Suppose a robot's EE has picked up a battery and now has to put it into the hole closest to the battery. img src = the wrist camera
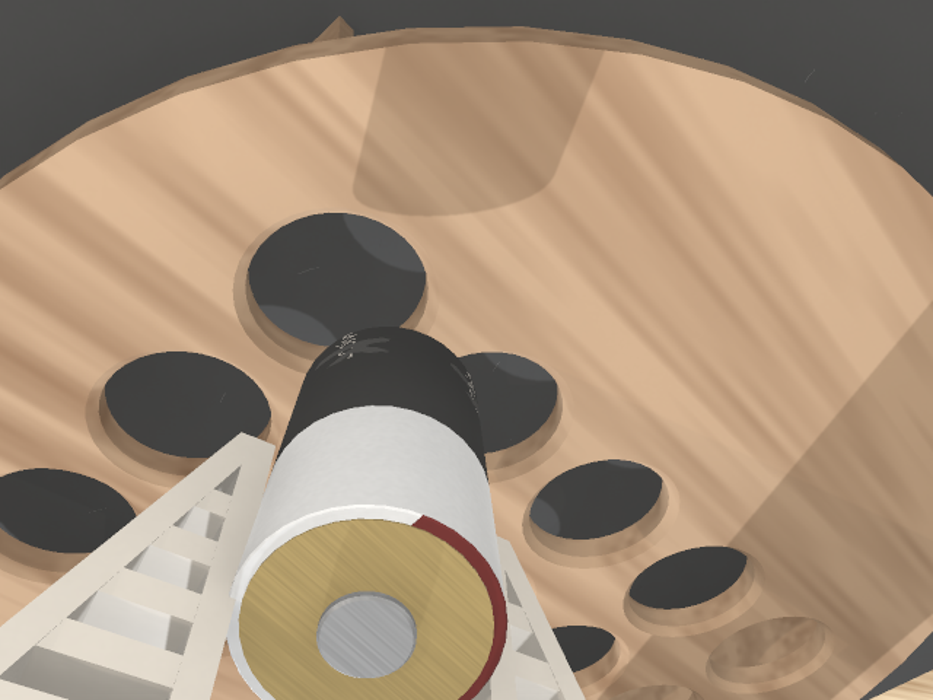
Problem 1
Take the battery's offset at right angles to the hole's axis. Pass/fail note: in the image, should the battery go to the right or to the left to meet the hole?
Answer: To the left

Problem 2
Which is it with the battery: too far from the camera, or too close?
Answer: Too far from the camera, 10.1 mm.

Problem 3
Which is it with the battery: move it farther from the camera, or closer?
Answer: Move it closer to the camera, 10.1 mm.

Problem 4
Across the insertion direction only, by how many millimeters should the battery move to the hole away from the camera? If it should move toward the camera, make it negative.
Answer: -10.1 mm

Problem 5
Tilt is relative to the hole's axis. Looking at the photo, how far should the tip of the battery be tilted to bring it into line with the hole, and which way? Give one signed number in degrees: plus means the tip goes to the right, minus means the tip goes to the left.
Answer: -4.2°

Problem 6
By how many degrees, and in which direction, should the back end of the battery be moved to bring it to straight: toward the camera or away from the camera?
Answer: 17.3°, away from the camera

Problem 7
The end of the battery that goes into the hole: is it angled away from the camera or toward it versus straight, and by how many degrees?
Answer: Away from the camera, 17.3°
